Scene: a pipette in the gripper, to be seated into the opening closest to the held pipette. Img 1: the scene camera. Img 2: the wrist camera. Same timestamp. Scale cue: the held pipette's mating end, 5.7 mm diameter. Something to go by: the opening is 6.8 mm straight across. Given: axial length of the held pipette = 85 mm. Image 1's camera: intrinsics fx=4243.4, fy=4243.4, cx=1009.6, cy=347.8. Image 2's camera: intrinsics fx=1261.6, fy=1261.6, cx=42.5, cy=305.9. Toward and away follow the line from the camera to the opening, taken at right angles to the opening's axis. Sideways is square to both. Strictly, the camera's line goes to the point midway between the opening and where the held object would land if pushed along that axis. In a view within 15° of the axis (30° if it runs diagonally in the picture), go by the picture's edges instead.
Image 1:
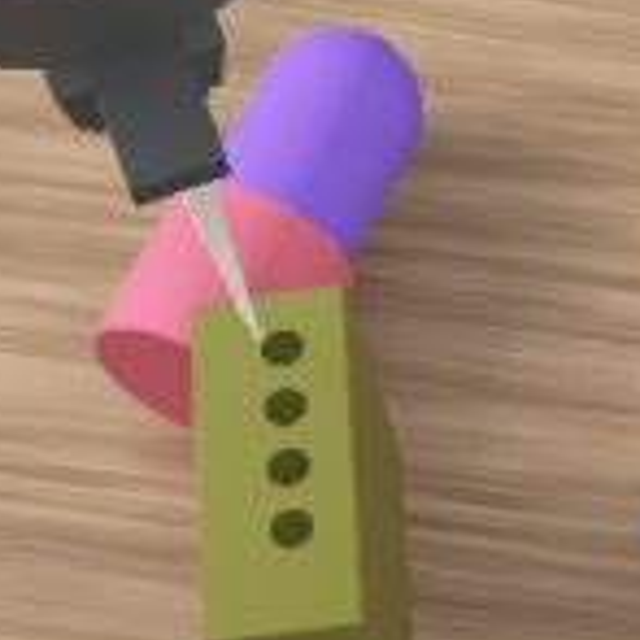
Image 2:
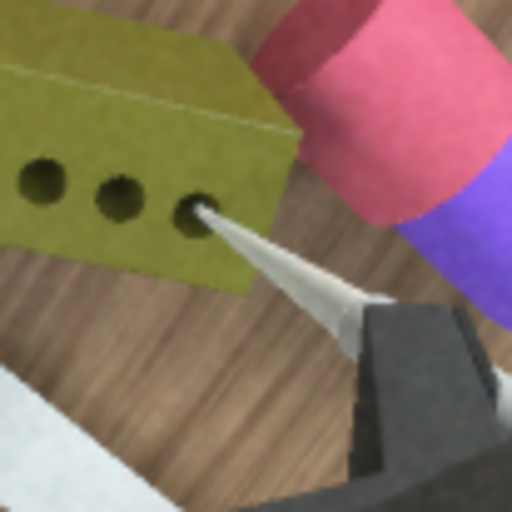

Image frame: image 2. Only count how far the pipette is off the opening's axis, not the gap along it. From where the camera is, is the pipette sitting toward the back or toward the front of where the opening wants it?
front

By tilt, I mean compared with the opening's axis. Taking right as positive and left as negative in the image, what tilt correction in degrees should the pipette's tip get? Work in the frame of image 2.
14.6°

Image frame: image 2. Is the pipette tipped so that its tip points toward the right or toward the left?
Its tip points toward the left.
